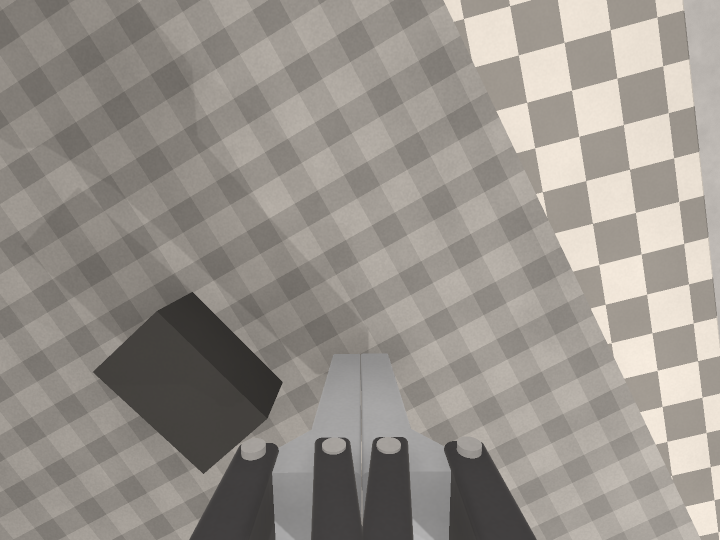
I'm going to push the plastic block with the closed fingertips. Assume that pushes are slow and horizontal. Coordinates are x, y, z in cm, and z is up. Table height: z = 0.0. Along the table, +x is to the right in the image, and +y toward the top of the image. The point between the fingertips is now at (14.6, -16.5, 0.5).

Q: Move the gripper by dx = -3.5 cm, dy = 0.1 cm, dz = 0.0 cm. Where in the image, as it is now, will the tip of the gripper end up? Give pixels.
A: (251, 373)

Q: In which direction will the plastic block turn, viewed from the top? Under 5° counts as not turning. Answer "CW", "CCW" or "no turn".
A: CW

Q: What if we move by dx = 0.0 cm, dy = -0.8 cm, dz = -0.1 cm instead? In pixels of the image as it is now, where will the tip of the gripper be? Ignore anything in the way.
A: (360, 398)

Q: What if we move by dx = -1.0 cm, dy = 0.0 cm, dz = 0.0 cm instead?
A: (330, 377)
